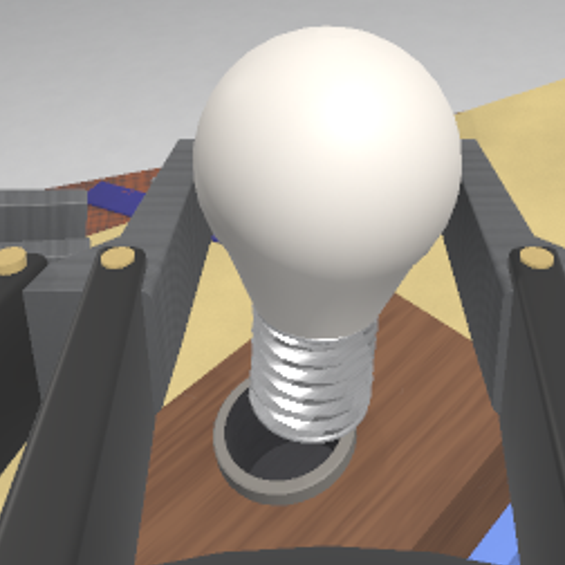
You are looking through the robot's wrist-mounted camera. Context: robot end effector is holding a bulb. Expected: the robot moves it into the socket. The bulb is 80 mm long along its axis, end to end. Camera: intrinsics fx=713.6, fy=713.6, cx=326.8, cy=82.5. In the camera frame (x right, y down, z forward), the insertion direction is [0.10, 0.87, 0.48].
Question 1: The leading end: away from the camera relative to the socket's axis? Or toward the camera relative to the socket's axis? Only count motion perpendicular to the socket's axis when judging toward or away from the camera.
toward
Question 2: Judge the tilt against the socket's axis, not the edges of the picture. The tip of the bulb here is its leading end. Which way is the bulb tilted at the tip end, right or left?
Left
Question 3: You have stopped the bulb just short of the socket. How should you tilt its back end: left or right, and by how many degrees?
Left, 11°
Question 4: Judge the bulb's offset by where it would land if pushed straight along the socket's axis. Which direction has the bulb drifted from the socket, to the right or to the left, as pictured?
It has drifted to the right.
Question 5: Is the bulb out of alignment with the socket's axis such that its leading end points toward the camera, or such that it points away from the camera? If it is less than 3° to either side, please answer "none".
toward
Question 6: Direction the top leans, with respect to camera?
Away from the camera.
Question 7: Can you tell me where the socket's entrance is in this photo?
[283, 422]
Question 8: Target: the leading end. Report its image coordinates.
[309, 397]
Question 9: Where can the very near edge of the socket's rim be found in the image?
[292, 478]
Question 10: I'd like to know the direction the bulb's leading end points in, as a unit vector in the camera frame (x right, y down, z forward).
[-0.07, 0.94, 0.34]
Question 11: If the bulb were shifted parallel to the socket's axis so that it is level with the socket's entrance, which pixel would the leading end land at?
[315, 435]
